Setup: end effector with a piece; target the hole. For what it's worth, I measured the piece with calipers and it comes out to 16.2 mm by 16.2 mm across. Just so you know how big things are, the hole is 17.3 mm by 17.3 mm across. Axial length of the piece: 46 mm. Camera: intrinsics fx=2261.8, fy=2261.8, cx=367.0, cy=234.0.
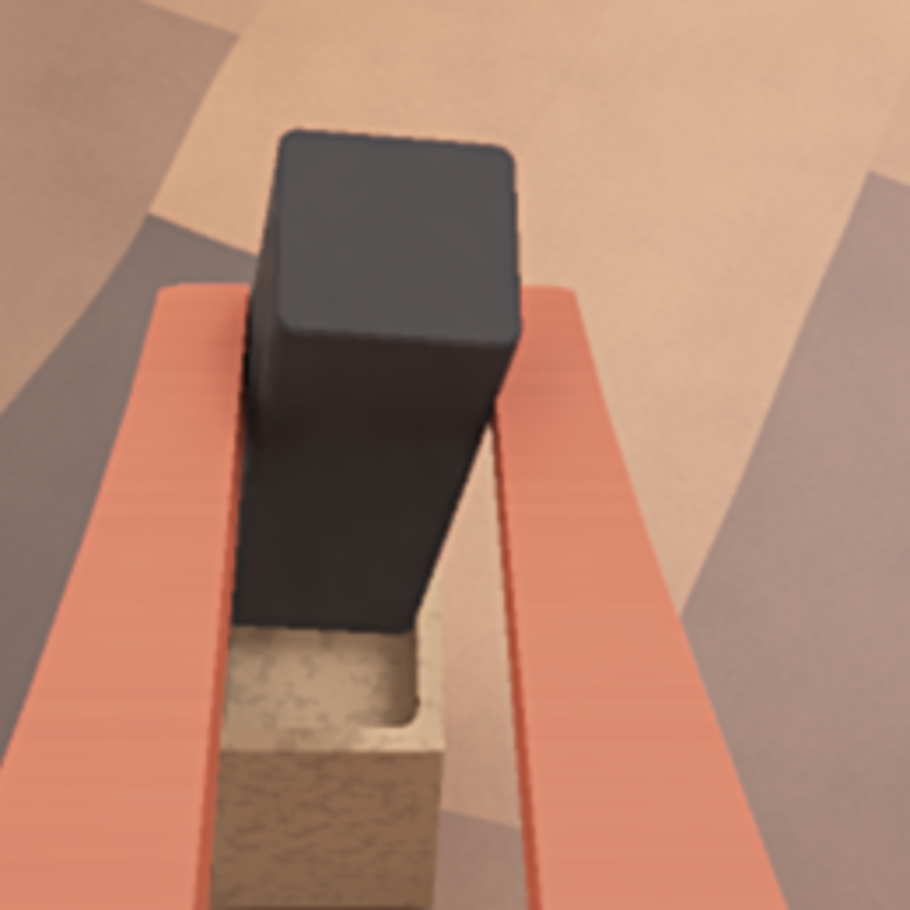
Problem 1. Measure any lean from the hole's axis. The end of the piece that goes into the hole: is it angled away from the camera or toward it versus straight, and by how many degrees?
Away from the camera, 2°
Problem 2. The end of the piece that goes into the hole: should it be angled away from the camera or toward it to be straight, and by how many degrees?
Toward the camera, 2°
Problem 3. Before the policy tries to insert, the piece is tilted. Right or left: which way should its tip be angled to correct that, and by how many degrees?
Right, 8 degrees
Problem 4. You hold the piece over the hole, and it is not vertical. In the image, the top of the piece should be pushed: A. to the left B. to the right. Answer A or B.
A
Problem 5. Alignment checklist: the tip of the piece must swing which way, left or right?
right
